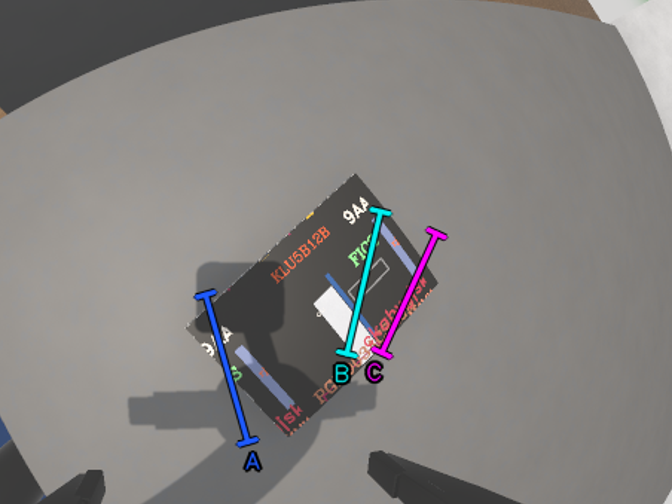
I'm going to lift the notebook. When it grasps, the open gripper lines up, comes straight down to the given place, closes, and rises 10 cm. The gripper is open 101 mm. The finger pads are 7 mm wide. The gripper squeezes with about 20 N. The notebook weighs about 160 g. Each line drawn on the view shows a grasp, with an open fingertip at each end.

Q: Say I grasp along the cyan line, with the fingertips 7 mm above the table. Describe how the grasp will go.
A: A finger hits the notebook on the way in.
